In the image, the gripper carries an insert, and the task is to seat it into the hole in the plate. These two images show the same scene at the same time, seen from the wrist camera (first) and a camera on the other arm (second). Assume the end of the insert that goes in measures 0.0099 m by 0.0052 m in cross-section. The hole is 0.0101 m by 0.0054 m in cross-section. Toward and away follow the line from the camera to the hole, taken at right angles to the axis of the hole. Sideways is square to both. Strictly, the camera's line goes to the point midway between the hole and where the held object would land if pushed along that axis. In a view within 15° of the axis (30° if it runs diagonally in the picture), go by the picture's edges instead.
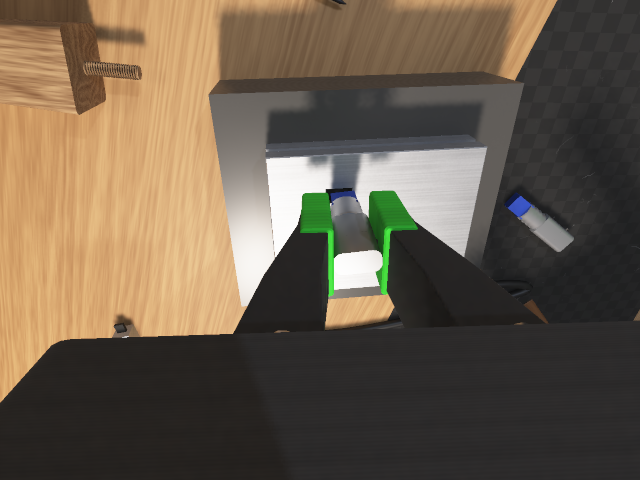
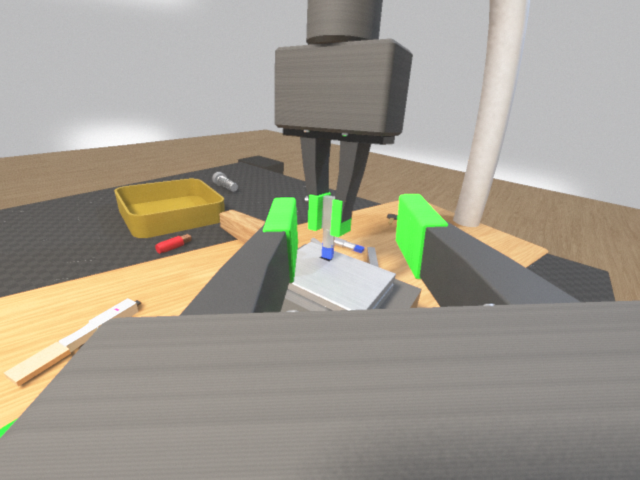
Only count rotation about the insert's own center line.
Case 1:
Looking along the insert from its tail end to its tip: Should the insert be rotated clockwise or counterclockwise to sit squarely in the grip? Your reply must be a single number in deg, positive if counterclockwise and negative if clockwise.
-5
